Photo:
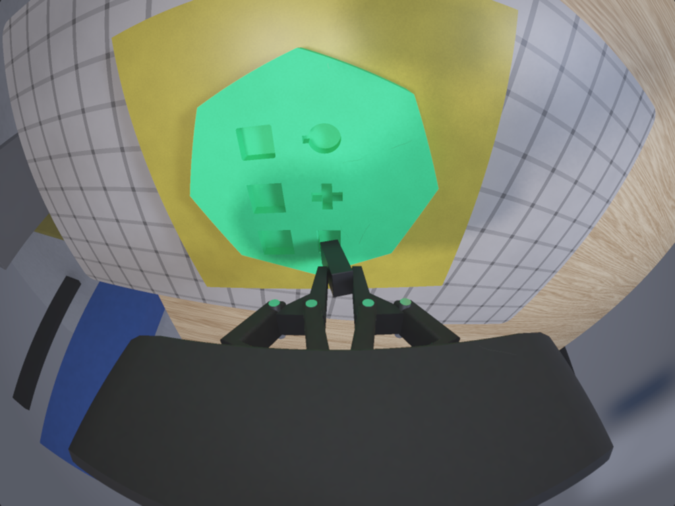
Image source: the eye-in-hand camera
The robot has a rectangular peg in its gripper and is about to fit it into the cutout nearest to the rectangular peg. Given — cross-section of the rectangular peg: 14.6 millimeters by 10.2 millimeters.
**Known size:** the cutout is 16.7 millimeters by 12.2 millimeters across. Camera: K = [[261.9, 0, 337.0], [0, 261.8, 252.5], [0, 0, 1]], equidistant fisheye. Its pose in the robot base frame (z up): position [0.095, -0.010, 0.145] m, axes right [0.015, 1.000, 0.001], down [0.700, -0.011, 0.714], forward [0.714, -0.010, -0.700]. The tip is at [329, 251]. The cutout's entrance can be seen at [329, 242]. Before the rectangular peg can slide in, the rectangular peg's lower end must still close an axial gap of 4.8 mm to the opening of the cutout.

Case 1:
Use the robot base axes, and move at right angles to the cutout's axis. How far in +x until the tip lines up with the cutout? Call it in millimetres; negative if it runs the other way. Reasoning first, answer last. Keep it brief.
Move right ≈ -0.3 mm, along [0.06, 1.00, 0.00]
Move away from the camera ≈ -2.8 mm, along [1.00, -0.06, 0.00]
x: -0.3 × 0.06 + -2.8 × 1.0 = -2.8 mm
Answer: -2.8
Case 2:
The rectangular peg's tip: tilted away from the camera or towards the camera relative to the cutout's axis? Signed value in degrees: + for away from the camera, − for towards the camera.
14
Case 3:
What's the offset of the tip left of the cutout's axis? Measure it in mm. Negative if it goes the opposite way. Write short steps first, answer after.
Tip at [329, 251], cutout at [329, 242]
Gap along the axis ≈ 4.8 mm
Pushed straight in, it lands at [329, 245]
Its miss has a component of 0.5 px right
Scale that way ≈ 1.71 px/mm
Offset = 0.5 / 1.71 = 0.3 mm
Answer: -0.3
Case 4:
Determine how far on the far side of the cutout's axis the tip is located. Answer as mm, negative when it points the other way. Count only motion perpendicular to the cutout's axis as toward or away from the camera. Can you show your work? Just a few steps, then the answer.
Tip at [329, 251], cutout at [329, 242]
Gap along the axis ≈ 4.8 mm
Pushed straight in, it lands at [329, 245]
Its miss has a component of 3.4 px away from the camera
Scale that way ≈ 1.24 px/mm
Offset = 3.4 / 1.24 = 2.7 mm
Answer: 2.7
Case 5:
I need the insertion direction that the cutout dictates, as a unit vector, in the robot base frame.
[0.00, 0.00, -1.00]
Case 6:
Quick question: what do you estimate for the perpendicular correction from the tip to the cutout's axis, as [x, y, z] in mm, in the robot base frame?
[-2.8, -0.2, 0.0]
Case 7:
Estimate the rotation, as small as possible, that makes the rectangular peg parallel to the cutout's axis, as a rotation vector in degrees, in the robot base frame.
[14, 13, 0]
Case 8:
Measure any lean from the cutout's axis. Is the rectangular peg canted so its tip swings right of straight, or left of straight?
Left
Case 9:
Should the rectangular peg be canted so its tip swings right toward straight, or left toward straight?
Right
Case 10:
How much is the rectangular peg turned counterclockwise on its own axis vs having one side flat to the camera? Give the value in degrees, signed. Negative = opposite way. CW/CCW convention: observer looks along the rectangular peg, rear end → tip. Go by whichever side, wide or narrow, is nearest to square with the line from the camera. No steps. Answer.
-15
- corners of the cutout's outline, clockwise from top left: [317, 231], [339, 231], [339, 252], [319, 252]
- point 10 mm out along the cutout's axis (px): [328, 254]
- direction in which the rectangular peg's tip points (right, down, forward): [-0.23, -0.52, 0.83]
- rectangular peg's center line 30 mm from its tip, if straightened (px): [328, 294]
